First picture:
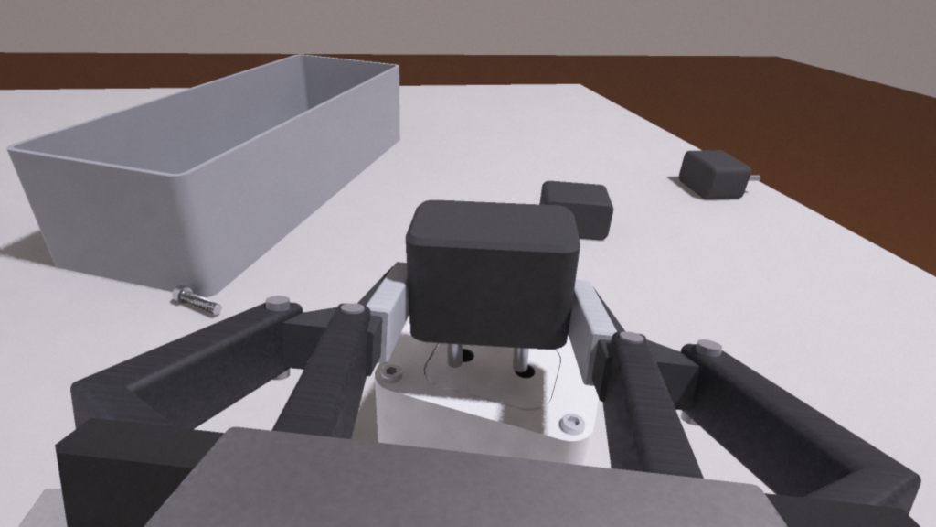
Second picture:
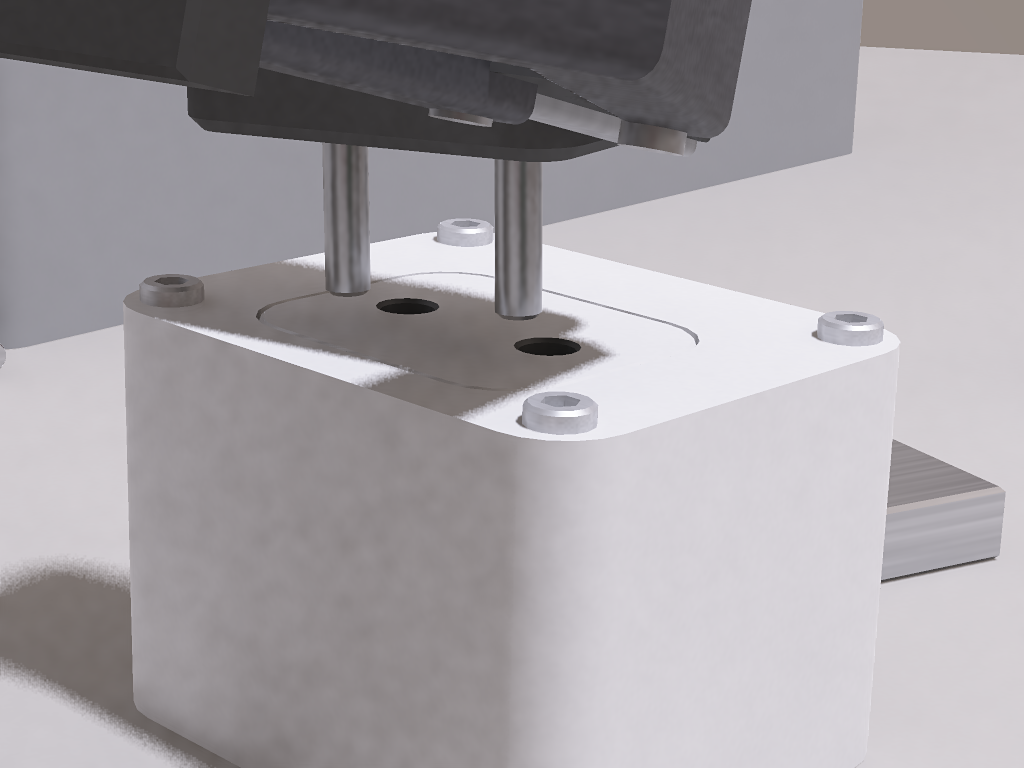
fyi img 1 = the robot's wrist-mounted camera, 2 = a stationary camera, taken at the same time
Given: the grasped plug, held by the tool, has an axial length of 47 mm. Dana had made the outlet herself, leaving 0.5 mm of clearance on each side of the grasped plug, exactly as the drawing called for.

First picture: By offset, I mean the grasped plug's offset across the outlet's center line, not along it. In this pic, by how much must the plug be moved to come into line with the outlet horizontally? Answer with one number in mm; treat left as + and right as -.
-1.9 mm
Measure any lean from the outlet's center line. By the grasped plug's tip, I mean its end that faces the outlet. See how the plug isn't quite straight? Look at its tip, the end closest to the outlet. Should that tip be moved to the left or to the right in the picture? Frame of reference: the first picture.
Left
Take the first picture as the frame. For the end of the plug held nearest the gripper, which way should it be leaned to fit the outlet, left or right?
right
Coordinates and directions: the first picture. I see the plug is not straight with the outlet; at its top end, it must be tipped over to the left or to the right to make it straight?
It must be tipped to the right.
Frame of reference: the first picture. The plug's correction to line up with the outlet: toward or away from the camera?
Away
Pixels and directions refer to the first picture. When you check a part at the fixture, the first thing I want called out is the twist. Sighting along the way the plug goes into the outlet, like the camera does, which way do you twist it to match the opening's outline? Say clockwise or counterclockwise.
clockwise
